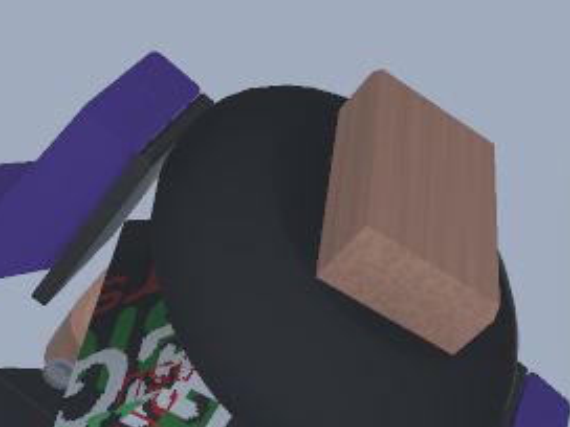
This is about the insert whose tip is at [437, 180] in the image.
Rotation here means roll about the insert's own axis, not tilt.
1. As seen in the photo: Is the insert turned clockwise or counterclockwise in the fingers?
Counterclockwise
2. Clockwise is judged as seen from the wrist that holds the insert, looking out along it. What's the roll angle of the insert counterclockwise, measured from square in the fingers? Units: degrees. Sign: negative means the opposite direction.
-16.2
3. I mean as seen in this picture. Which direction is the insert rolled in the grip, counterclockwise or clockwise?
Counterclockwise
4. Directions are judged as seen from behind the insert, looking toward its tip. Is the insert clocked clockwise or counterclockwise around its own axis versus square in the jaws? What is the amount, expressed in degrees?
Clockwise, 16.2 degrees
